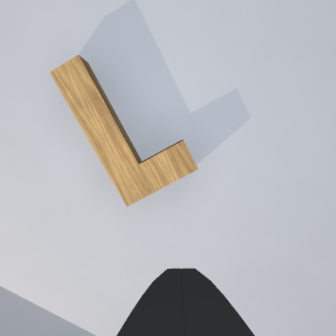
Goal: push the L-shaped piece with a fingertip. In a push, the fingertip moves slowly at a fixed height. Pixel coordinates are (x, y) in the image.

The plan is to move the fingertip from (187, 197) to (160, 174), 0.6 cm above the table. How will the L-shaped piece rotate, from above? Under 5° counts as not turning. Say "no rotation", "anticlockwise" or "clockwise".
no rotation
